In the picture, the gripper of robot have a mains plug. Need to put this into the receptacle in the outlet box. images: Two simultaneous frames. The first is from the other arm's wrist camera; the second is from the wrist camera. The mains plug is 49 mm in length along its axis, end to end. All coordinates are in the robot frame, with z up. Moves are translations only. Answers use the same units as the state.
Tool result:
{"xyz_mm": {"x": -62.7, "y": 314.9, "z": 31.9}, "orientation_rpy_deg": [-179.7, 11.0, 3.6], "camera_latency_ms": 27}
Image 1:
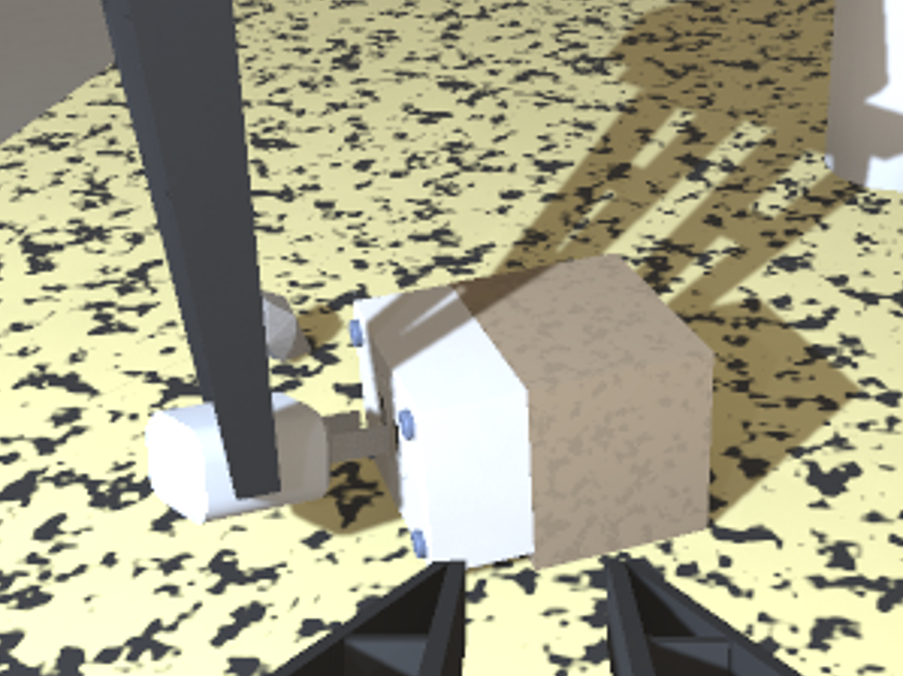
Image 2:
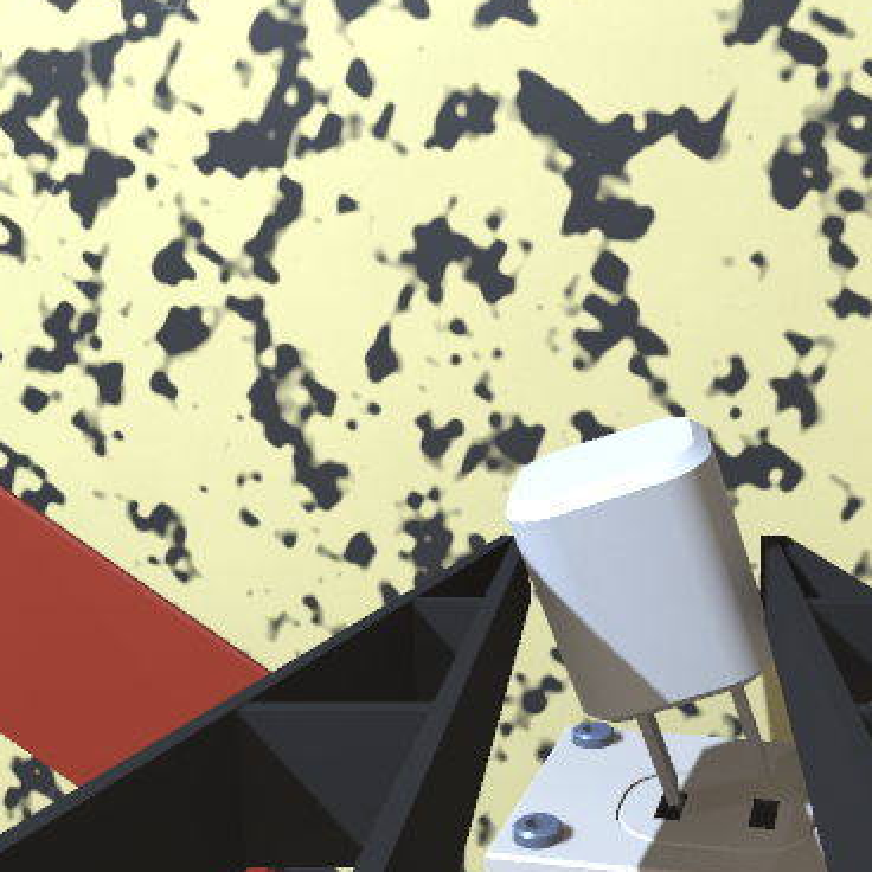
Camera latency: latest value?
27 ms

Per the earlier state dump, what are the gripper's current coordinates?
{"x": -62.7, "y": 314.9, "z": 31.9}

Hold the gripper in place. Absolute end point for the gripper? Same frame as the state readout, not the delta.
{"x": -62.7, "y": 314.9, "z": 31.9}
